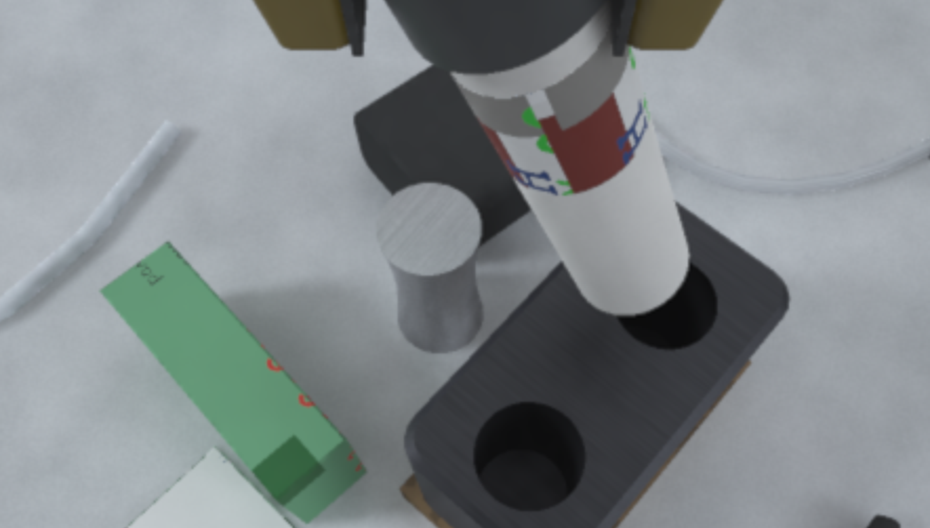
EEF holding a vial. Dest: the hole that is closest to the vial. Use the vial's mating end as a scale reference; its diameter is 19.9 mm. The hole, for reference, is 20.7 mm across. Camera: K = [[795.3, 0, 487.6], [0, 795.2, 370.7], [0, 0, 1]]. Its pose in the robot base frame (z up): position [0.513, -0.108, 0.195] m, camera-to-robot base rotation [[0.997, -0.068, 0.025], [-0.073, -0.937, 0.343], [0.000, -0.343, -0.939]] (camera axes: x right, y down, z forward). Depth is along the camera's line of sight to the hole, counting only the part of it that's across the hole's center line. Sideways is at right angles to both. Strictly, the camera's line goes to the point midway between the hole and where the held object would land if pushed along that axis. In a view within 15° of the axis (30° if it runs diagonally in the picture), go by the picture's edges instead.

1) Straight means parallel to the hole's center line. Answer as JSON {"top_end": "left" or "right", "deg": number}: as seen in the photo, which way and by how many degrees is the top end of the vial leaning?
{"top_end": "left", "deg": 19}

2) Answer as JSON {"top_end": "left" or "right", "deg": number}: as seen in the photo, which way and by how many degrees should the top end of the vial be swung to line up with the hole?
{"top_end": "right", "deg": 19}

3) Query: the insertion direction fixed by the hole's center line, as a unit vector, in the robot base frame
[0.00, 0.00, -1.00]

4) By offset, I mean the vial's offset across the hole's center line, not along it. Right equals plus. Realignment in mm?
8.3 mm

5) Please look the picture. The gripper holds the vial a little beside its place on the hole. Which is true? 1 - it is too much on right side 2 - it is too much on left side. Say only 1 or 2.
2

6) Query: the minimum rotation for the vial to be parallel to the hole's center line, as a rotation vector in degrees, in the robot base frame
[2, 21, 0]

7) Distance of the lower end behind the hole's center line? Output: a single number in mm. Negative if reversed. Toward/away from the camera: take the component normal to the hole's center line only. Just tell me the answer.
-4.9

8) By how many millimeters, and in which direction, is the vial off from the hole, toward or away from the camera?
4.9 mm toward the camera
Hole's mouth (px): [665, 301]
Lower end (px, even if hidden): [631, 265]
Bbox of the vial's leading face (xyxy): [582, 220, 683, 311]
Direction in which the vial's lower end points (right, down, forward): [0.35, 0.33, 0.87]
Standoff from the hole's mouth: 17.0 mm
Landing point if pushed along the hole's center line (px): [616, 305]
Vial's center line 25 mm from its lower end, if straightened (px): [660, 185]
